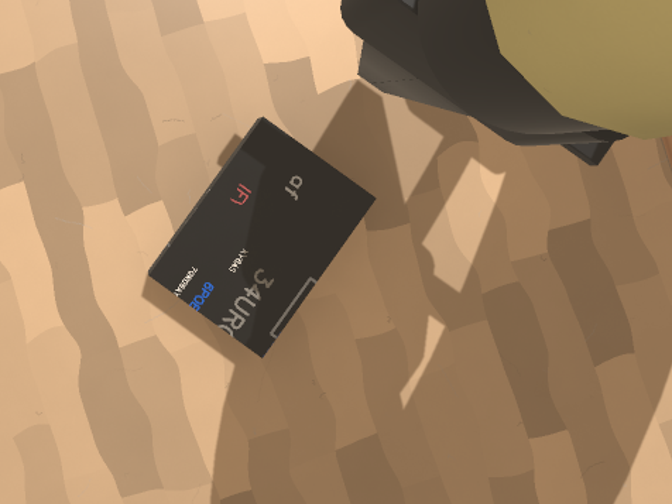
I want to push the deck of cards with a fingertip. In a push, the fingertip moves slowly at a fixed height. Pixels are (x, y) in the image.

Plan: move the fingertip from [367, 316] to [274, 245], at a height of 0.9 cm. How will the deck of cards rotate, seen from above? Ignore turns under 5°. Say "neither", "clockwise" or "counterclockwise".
neither
